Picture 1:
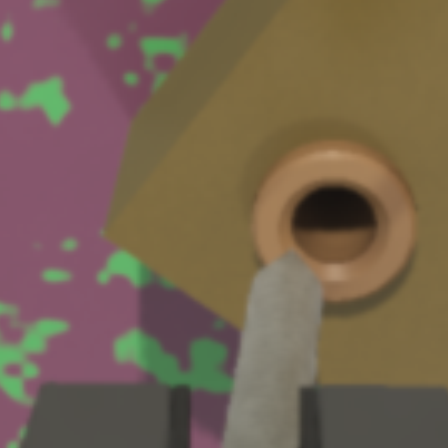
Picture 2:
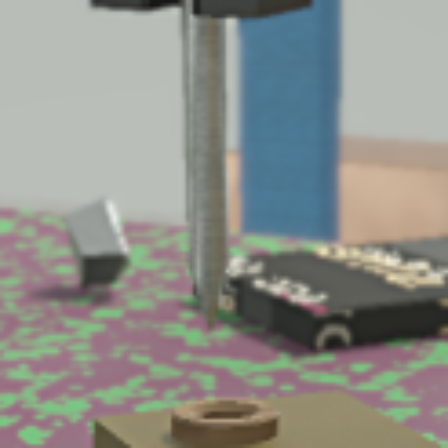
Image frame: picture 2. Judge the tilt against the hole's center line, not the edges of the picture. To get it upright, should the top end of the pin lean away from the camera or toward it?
toward

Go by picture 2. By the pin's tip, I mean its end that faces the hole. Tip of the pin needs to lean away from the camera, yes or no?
Yes

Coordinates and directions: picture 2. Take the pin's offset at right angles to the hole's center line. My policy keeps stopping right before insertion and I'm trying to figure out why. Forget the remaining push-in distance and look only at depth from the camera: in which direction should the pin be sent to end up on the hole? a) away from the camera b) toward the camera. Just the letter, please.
b

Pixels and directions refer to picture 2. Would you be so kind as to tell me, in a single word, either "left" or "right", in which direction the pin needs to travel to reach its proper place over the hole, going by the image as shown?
right

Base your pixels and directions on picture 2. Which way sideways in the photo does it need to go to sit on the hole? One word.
right
